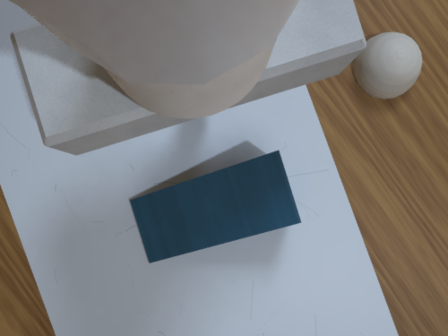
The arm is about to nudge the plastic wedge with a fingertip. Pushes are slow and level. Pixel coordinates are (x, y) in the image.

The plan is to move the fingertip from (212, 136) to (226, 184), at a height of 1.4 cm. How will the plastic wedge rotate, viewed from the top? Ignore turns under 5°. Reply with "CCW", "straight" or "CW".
straight
